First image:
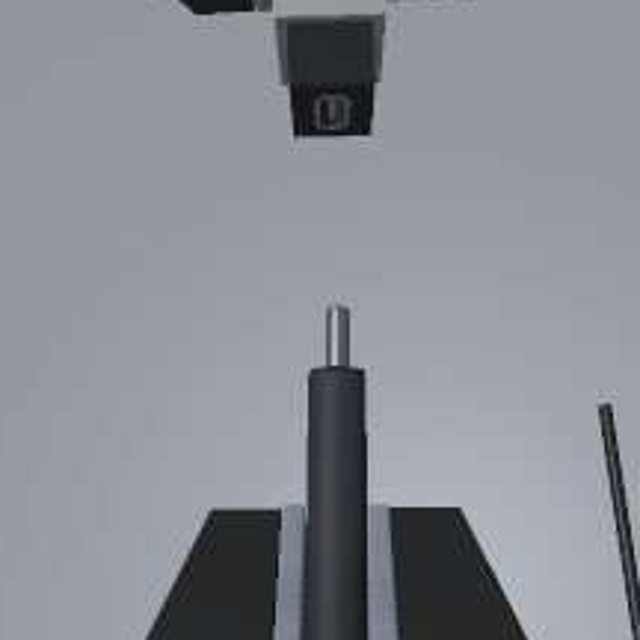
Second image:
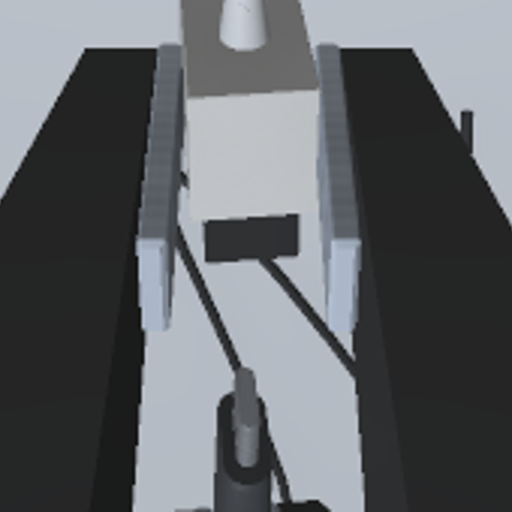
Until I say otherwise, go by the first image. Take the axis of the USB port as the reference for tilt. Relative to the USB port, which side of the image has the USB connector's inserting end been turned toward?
Right
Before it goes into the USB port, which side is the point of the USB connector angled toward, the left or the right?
It's angled toward the right.
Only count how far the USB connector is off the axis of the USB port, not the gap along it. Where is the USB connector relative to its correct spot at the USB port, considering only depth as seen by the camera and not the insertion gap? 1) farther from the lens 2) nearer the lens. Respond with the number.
2
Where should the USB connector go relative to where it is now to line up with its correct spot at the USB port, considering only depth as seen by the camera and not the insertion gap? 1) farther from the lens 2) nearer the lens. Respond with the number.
1
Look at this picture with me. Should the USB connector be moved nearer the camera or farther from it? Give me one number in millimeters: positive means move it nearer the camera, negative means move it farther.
-4.3 mm
